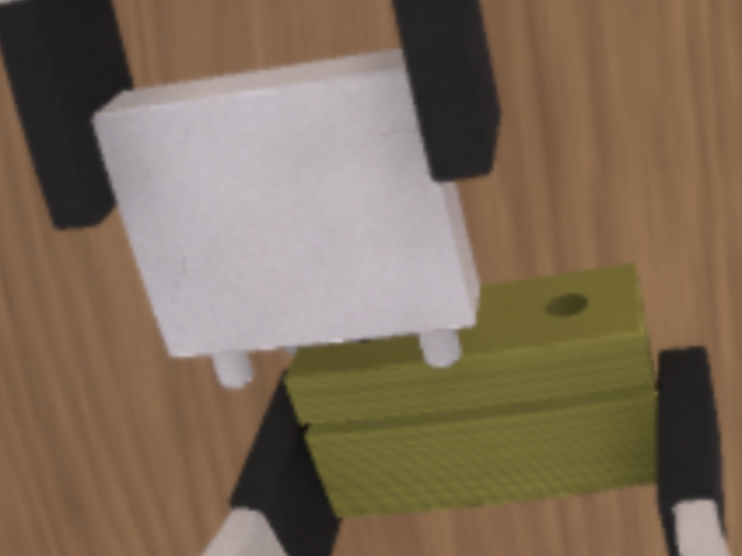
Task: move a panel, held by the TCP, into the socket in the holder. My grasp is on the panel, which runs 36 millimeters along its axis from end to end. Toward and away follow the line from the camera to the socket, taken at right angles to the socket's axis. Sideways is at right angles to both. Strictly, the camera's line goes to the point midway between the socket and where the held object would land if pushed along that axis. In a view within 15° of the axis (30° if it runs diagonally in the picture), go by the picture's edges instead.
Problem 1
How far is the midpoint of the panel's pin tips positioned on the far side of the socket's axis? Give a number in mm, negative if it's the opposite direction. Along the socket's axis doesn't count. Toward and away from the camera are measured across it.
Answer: -5.8

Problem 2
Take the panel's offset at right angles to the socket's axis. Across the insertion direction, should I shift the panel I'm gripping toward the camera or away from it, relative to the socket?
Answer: I should shift it away from the camera.

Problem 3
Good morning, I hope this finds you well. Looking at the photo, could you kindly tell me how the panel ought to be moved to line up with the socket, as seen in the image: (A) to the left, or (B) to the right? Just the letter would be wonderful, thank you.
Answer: B

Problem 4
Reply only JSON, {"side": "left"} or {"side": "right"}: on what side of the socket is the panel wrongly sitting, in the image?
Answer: {"side": "left"}
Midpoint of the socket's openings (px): [464, 319]
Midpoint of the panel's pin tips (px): [338, 371]
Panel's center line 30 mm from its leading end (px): [267, 130]
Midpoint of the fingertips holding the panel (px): [278, 174]
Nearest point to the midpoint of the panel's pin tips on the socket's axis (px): [463, 314]
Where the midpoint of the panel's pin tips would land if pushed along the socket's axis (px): [340, 377]
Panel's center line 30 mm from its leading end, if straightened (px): [266, 130]
